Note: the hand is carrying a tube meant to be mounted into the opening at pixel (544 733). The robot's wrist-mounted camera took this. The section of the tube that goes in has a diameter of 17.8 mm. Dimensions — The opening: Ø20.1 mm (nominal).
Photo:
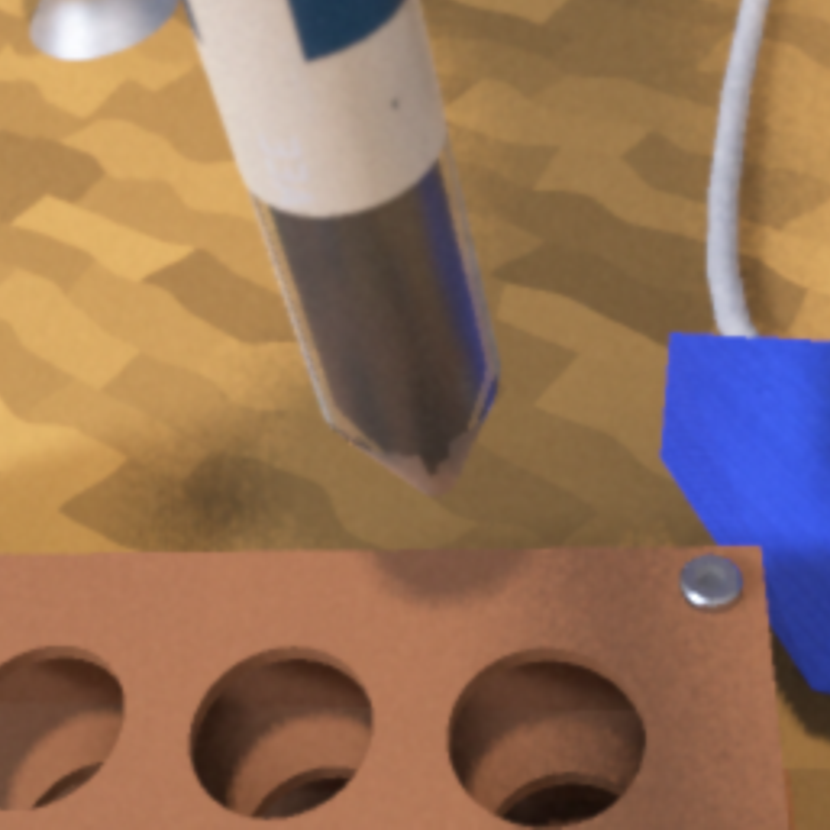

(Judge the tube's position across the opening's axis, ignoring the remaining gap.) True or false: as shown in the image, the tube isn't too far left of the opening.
False
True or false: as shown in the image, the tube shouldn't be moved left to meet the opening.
True
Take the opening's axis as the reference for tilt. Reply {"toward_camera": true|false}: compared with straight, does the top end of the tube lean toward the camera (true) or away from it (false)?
{"toward_camera": true}
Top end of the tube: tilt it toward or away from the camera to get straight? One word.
away
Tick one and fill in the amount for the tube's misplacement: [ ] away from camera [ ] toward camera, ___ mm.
Away from camera, 15.1 mm
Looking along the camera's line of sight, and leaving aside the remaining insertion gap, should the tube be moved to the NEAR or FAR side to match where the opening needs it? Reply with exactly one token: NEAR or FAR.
NEAR
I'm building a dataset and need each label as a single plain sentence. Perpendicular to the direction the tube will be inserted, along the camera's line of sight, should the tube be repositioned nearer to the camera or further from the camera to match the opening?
It should be repositioned nearer to the camera.
